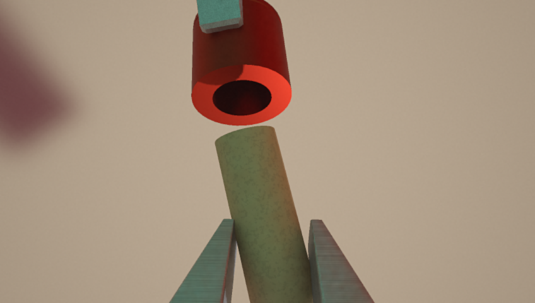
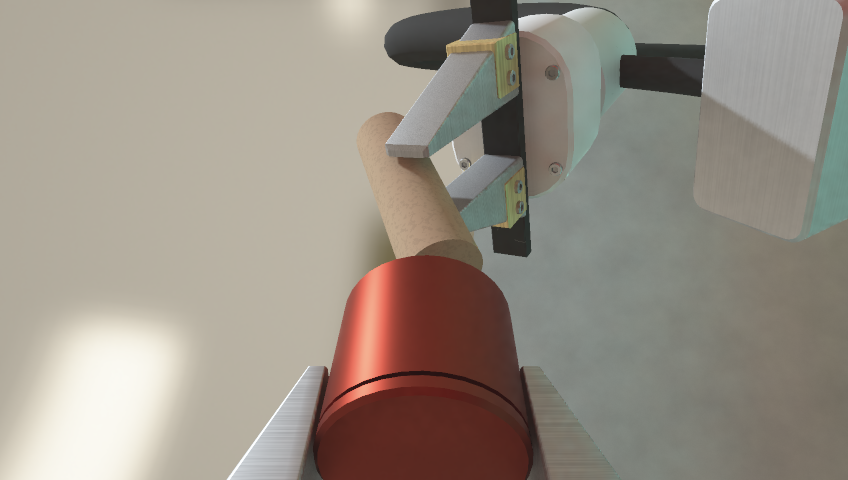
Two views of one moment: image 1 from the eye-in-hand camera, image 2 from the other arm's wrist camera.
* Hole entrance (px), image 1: [242, 99]
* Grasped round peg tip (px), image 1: [245, 136]
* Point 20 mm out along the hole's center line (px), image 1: [245, 150]
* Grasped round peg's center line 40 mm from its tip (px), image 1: [276, 268]
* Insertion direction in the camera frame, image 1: [-0.08, -0.88, 0.46]
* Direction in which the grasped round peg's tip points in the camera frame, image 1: [-0.24, -0.95, 0.19]
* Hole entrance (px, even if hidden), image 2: [426, 323]
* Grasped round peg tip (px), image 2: [444, 271]
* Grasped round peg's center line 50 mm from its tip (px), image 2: [395, 161]
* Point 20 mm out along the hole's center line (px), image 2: [428, 266]
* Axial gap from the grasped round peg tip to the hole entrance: 17 mm
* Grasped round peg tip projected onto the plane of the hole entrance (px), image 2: [444, 320]
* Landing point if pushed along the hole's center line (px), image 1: [242, 92]
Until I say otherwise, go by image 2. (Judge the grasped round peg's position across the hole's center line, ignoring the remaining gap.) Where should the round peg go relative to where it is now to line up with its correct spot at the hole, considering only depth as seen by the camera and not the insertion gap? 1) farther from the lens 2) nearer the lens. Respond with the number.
1
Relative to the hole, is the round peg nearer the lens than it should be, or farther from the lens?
Nearer
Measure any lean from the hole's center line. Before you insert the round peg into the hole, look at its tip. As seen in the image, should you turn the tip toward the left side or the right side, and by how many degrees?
The left side, 17 degrees
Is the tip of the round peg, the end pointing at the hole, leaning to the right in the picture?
Yes
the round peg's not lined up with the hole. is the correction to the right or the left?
to the left
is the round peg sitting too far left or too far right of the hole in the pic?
too far right
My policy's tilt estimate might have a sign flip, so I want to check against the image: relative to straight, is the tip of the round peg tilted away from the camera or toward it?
The tip is tilted away from the camera.
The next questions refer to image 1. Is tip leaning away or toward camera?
toward
